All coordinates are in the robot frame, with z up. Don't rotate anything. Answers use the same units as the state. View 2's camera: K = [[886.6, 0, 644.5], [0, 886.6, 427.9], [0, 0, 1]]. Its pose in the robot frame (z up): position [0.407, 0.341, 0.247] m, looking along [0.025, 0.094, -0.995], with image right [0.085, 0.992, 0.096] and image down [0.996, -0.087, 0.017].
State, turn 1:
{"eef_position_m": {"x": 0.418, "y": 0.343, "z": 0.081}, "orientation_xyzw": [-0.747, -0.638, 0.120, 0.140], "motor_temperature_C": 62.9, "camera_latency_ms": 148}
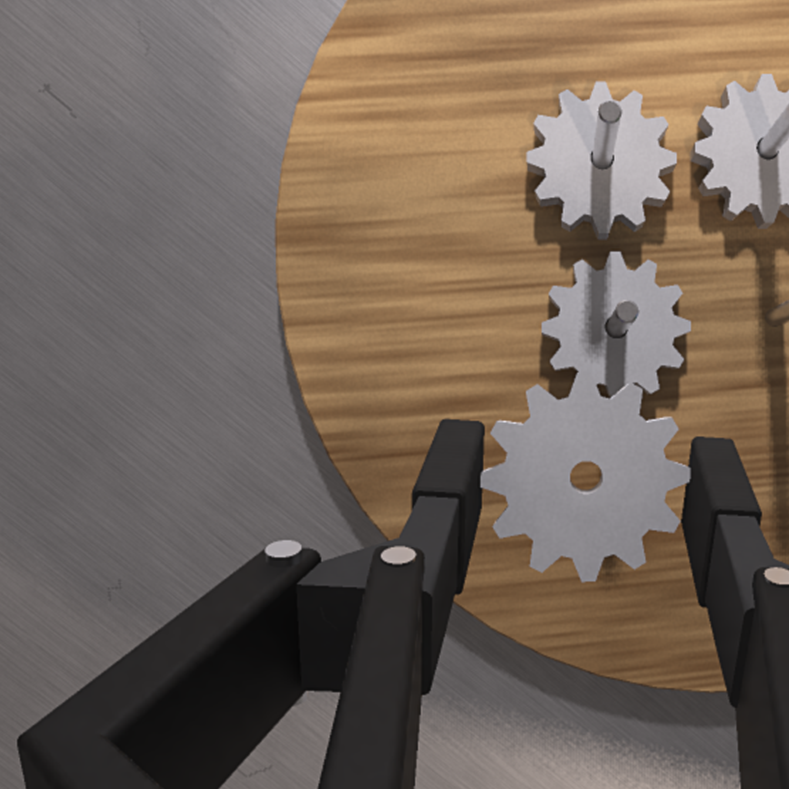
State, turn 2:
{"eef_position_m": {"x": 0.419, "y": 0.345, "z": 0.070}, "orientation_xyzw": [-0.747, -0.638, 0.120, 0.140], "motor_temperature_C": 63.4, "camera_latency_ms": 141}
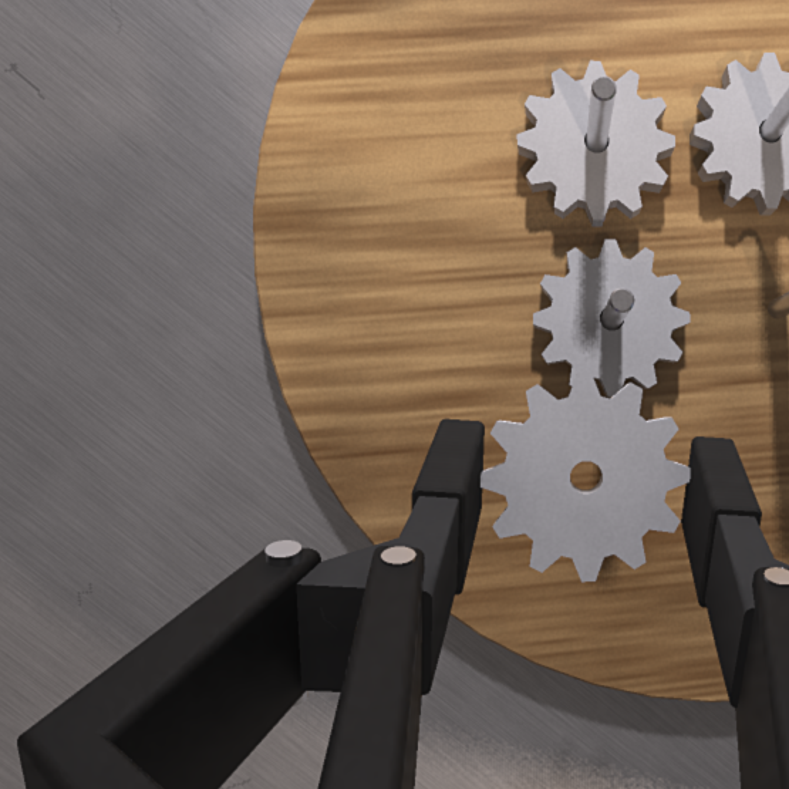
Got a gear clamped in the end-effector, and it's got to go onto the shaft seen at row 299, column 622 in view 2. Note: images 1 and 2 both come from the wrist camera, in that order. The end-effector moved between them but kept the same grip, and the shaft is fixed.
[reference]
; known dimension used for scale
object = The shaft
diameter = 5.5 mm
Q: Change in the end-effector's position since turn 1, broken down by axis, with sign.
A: {"x": 0.001, "y": 0.002, "z": -0.011}
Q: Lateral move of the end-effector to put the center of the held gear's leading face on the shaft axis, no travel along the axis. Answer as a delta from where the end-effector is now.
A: {"x": -0.036, "y": 0.011, "z": 0.000}
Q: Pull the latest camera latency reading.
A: 141 ms
